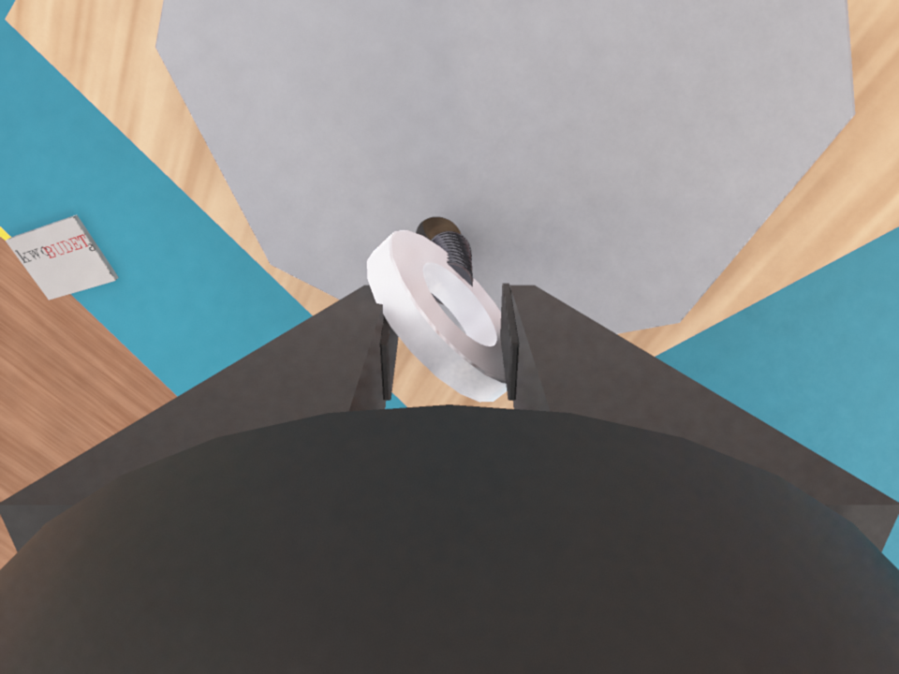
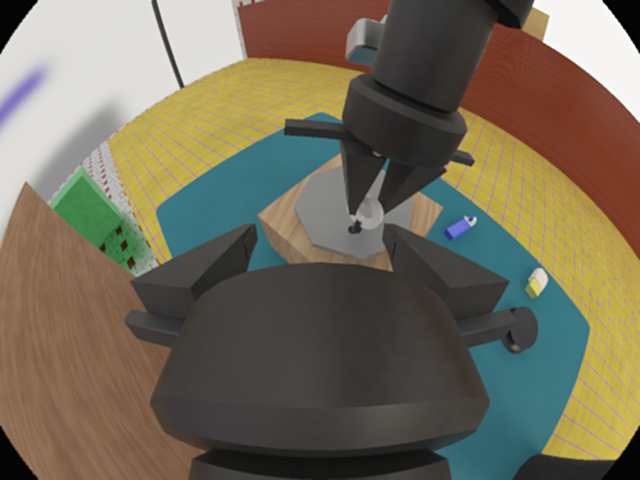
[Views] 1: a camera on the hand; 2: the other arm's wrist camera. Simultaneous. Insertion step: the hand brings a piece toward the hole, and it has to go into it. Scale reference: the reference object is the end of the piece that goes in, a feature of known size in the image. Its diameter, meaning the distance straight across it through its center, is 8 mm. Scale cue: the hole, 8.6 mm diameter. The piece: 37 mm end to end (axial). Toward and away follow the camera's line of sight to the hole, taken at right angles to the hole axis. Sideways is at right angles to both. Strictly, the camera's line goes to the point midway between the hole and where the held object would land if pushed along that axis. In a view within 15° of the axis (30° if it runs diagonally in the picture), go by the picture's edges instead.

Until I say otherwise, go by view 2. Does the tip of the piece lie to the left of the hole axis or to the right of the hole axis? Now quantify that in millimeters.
2.5 mm right
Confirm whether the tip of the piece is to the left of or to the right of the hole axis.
Right
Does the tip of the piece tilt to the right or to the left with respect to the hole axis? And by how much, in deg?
10.5 deg left
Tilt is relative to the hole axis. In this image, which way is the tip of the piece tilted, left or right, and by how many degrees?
Left, 10.5 degrees
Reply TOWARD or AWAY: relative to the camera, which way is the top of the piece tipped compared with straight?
AWAY
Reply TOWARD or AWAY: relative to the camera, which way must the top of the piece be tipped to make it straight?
TOWARD
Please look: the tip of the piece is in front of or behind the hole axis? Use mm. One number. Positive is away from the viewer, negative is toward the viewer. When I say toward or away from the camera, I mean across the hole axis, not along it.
-0.8
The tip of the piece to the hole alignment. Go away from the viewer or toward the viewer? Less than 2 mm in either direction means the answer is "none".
none
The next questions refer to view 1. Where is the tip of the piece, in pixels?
x=449, y=250
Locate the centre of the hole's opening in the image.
x=438, y=238
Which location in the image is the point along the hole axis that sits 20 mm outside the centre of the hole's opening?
x=411, y=294
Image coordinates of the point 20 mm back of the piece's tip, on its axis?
x=449, y=304
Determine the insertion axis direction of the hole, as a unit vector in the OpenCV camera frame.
[0.20, -0.55, 0.81]
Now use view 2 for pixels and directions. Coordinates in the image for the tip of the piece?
x=356, y=229
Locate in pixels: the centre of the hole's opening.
x=353, y=229
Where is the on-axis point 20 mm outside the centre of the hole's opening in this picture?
x=355, y=214
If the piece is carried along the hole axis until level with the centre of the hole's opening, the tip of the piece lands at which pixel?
x=356, y=230
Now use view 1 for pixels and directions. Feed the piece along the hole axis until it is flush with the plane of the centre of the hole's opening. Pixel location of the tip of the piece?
x=450, y=247
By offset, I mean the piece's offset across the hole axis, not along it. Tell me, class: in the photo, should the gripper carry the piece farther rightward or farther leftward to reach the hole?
It should carry it farther leftward.
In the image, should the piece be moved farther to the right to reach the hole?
No
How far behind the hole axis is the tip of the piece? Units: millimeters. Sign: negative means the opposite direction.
0.4
